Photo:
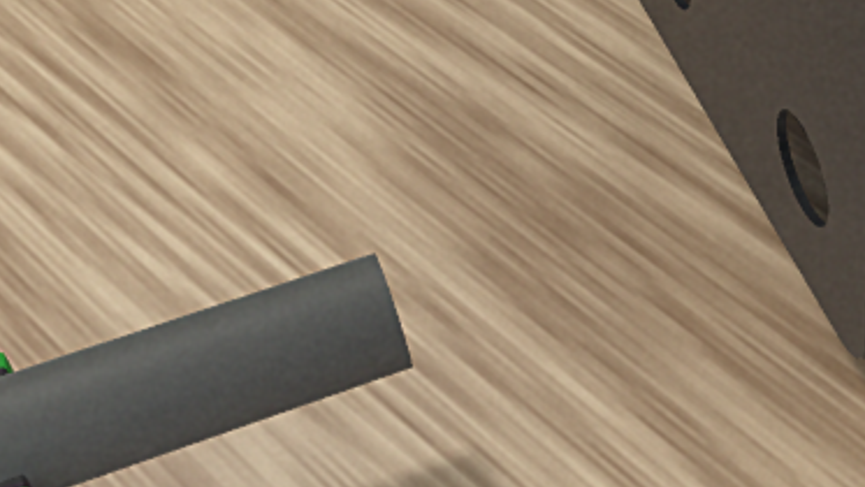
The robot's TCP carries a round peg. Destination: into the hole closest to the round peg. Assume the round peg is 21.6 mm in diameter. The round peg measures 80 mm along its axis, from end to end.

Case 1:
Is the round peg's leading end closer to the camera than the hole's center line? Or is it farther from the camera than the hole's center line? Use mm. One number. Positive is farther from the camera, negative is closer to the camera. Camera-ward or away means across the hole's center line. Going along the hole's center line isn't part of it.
-0.7

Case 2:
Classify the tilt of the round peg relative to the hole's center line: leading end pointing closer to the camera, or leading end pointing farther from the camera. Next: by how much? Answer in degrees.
0°
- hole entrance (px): (802, 168)
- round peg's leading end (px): (393, 310)
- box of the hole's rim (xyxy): [776, 109, 828, 227]
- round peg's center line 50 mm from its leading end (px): (110, 406)
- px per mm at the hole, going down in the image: 5.3
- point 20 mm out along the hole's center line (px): (705, 201)
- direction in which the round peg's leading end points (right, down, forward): [0.92, -0.30, 0.26]
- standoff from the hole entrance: 80.6 mm
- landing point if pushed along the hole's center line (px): (804, 170)
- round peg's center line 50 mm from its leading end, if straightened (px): (110, 406)
